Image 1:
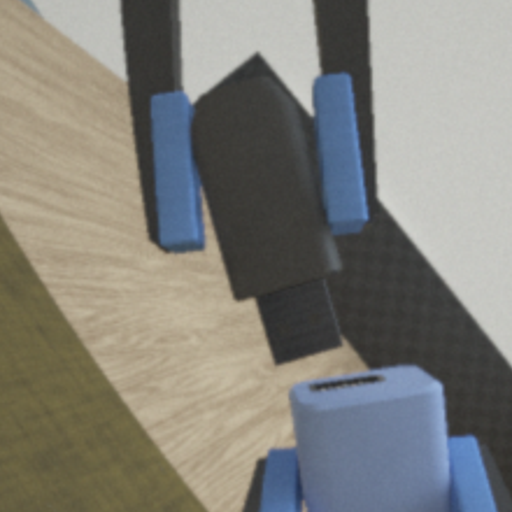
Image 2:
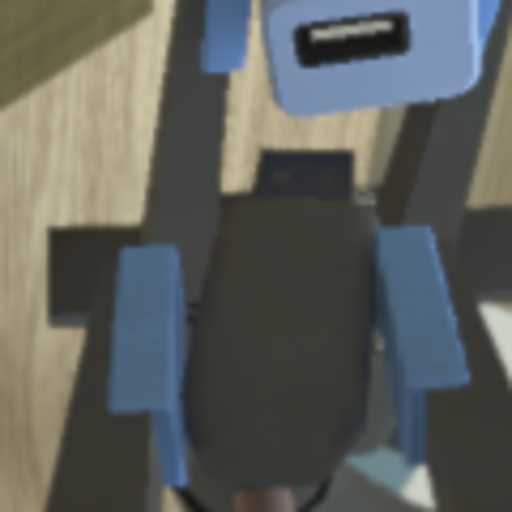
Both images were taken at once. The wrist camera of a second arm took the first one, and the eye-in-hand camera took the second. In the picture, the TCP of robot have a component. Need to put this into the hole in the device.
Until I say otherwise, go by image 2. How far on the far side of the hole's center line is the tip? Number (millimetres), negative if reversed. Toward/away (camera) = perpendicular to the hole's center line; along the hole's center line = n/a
11.3
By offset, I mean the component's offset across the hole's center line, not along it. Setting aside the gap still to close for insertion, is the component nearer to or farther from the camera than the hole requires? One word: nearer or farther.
farther
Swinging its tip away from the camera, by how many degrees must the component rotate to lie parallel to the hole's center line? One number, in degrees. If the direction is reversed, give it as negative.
-5
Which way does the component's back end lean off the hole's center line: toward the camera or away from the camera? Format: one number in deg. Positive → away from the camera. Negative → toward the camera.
-5
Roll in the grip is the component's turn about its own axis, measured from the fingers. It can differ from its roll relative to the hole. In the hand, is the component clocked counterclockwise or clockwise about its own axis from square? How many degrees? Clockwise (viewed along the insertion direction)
0 deg
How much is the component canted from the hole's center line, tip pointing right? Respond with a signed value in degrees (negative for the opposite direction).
9
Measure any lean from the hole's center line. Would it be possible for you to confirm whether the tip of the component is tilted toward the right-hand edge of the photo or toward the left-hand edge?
It is tilted toward the right-hand edge.
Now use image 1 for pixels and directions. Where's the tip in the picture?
[309, 355]
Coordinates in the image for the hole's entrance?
[346, 383]
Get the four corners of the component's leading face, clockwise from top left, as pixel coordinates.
[275, 363], [342, 343], [344, 346], [275, 367]
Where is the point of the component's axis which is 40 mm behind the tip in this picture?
[244, 128]
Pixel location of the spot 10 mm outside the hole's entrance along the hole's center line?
[340, 331]
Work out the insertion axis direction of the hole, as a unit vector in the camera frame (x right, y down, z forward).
[0.10, 0.99, 0.13]
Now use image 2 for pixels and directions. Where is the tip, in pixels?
[308, 162]
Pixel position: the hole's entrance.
[352, 39]
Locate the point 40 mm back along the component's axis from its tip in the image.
[272, 409]
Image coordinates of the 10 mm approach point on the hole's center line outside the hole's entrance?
[361, 90]
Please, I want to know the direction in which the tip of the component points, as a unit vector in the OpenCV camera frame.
[0.08, -0.52, 0.85]
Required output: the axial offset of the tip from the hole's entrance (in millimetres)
8.6 mm
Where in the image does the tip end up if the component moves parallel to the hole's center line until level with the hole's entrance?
[303, 117]
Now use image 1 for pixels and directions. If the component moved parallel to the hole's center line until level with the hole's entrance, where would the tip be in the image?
[315, 403]
